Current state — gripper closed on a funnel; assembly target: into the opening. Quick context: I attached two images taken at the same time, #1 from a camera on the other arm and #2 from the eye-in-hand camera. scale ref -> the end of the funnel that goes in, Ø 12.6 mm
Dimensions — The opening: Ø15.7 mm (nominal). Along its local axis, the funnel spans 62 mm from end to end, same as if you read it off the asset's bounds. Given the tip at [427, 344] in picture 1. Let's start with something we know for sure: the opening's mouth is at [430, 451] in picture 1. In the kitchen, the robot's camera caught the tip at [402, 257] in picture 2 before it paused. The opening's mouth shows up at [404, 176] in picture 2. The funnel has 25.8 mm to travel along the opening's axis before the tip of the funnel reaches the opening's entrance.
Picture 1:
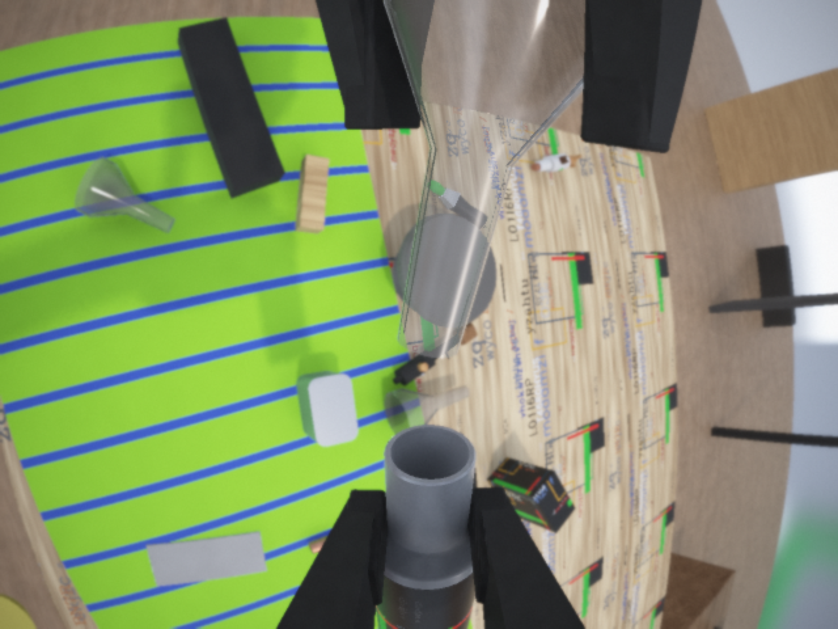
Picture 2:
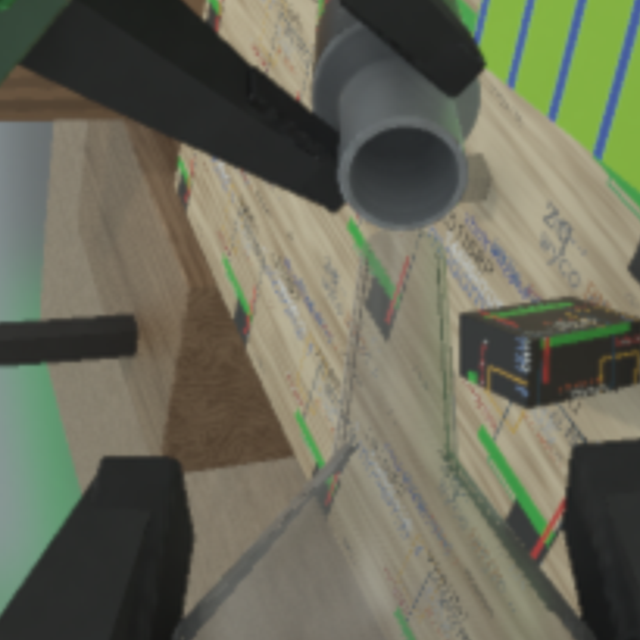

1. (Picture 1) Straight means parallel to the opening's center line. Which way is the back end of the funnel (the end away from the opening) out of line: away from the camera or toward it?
Away from the camera

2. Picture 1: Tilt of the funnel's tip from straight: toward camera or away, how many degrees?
Toward, 6°

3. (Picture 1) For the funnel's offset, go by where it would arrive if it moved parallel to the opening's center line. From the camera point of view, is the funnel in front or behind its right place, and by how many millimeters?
In front, 3 mm

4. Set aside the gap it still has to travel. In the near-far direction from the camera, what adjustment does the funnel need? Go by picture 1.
Move it farther from the camera.

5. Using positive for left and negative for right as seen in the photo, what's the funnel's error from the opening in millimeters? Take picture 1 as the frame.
+1 mm

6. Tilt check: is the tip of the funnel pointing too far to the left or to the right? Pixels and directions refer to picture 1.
left

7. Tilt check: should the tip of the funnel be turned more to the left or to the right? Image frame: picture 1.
right

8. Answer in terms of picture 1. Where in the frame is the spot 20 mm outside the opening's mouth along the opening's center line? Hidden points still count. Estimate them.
[433, 365]

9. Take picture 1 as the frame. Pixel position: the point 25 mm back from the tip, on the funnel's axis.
[463, 190]

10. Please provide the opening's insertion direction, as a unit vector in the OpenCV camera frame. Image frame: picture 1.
[-0.01, 0.91, 0.41]

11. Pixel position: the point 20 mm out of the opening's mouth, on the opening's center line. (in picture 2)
[411, 251]

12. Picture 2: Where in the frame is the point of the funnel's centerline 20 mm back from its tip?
[397, 389]

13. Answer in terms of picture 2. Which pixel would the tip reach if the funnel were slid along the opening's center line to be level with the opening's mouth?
[394, 158]

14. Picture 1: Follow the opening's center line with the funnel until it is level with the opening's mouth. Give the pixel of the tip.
[424, 461]

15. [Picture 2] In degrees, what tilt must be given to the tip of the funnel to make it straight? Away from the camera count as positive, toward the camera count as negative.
+12°

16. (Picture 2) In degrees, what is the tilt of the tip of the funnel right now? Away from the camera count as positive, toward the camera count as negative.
-12°
